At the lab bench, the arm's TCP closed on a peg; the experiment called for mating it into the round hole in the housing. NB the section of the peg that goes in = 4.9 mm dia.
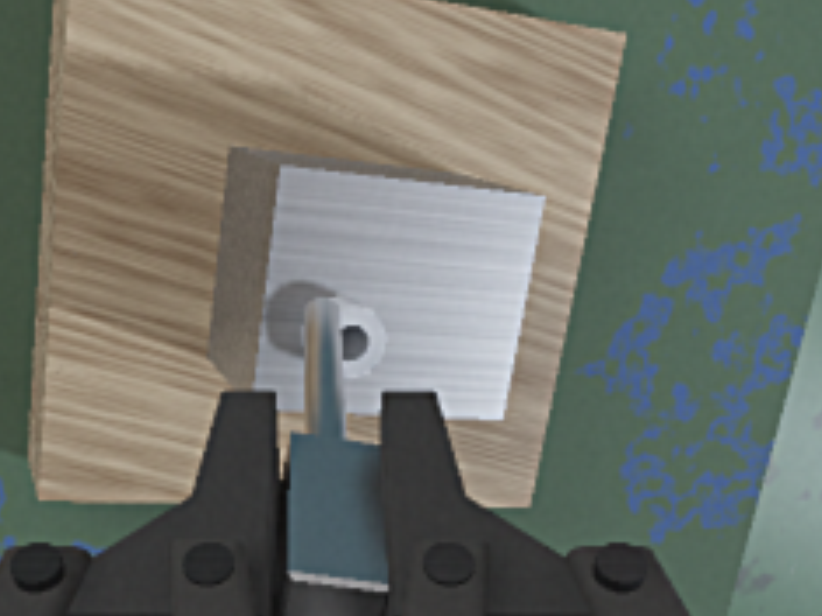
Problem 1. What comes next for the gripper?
Swing the peg's back end 16.5° to the right and 15.0° toward the top of the picture, pivoting on its tip. Move the peg 6 mm to the right and 6 mm toward the bottom of the picture. Then guide it straight in.
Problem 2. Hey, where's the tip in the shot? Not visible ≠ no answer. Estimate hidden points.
(322, 313)
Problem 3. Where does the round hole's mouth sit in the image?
(351, 343)
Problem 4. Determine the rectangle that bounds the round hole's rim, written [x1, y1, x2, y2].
[333, 324, 368, 361]
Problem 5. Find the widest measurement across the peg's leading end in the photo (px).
36 px
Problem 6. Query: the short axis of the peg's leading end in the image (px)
32 px
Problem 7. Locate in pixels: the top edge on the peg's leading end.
(322, 297)
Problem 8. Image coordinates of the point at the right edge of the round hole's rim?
(368, 341)
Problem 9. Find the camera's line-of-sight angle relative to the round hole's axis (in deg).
24.1°
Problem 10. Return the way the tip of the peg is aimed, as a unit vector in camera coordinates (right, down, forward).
[-0.02, -0.59, 0.81]
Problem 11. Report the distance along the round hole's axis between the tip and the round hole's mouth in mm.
4 mm
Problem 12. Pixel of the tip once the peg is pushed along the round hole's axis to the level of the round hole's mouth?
(313, 306)
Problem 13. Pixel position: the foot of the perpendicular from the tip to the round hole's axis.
(361, 350)
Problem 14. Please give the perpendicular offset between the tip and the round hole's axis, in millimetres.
8 mm
